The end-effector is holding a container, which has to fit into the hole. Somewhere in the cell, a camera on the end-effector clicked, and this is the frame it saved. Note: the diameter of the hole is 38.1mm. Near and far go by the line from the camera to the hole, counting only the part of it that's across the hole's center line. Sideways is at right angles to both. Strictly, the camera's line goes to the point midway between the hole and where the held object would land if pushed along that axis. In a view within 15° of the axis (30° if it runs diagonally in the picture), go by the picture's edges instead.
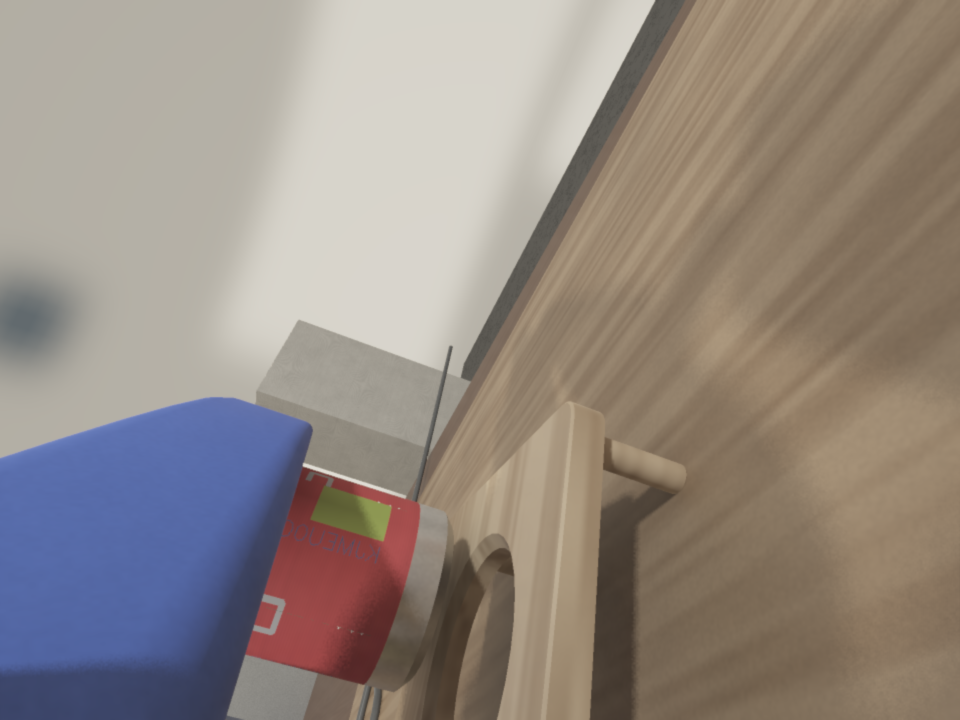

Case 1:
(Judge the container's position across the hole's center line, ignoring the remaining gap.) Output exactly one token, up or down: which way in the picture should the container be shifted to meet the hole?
down
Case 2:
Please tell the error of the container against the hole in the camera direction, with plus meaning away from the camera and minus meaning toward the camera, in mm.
+14.8 mm
